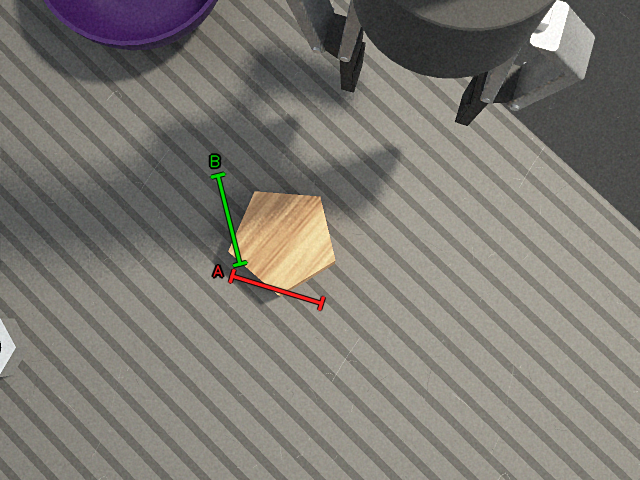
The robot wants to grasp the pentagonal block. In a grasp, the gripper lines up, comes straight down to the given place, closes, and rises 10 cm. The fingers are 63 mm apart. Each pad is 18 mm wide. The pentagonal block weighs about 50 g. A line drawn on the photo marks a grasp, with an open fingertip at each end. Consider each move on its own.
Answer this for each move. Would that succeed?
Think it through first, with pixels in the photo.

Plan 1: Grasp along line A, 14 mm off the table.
Open fingertips: [232, 276] and [321, 303]
Way in: clear.
The fingers overlap it by 11 mm from their tips.
They meet a corner or a slope.
That's too steep for friction to hold.
Answer: No

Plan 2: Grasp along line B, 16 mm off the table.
Open fingertips: [217, 175] and [240, 264]
Way in: a finger hits the pentagonal block at [240, 262].
Answer: No
